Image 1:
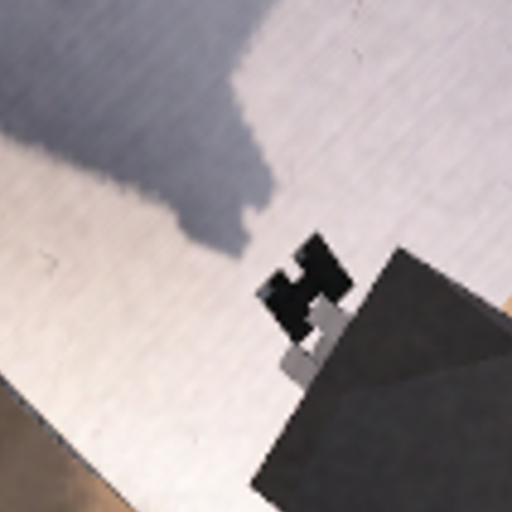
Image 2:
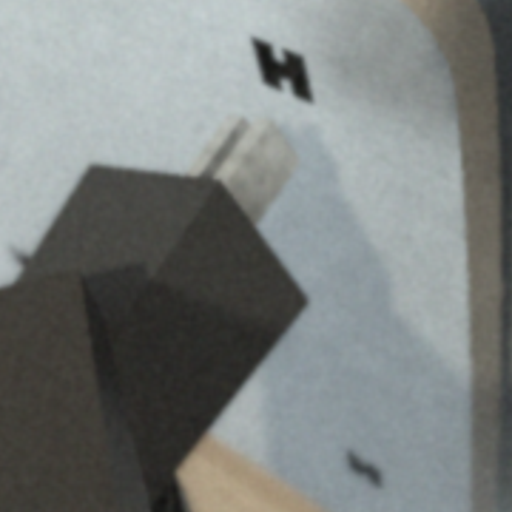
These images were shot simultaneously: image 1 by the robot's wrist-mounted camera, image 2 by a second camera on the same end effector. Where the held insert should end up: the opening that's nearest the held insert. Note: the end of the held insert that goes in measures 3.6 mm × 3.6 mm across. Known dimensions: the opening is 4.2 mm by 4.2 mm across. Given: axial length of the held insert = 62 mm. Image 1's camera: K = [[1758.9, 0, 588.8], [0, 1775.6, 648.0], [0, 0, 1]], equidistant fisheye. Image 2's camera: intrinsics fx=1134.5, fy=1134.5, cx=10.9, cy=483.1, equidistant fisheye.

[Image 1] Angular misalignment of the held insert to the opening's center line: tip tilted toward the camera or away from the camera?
away
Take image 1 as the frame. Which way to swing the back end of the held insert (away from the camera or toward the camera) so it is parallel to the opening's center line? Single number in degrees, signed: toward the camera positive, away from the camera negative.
-7
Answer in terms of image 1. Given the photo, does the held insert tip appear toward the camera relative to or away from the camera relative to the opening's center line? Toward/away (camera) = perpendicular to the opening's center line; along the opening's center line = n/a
toward
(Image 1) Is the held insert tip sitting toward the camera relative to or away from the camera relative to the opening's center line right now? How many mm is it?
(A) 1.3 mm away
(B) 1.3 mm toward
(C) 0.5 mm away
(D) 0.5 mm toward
B
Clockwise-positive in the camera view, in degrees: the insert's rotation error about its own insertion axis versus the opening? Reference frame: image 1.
-18°
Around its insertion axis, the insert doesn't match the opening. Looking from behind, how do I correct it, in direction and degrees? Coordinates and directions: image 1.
Clockwise by 18°
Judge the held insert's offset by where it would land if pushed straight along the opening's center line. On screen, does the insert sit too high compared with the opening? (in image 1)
No
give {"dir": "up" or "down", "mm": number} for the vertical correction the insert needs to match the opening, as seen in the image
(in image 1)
{"dir": "up", "mm": 1.7}
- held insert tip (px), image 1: (326, 346)
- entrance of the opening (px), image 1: (306, 289)
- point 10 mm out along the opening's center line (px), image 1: (438, 370)
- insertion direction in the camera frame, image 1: [-0.67, -0.48, 0.56]
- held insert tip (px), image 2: (265, 136)
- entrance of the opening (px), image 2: (282, 70)
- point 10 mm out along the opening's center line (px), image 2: (180, 172)
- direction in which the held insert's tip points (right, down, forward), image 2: [0.58, -0.81, 0.10]
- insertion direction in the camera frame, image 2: [0.68, -0.72, 0.13]
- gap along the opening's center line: 4.7 mm
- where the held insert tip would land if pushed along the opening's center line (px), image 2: (310, 90)
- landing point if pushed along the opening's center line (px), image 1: (268, 309)
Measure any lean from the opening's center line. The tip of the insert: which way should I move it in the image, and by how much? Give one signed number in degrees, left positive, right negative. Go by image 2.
-8°
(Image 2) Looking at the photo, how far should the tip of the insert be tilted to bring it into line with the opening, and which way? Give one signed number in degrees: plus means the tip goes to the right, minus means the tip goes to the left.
8°
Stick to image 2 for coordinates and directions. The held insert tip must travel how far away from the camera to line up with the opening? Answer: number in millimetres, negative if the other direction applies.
0.6
